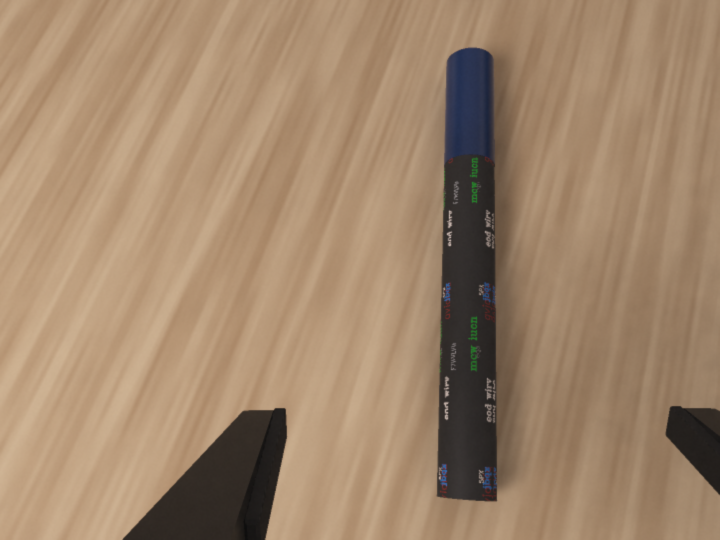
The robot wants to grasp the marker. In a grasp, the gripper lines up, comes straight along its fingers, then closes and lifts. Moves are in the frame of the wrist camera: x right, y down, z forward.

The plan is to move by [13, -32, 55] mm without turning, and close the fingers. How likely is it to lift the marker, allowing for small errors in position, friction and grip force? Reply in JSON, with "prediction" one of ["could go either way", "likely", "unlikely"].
{"prediction": "unlikely"}
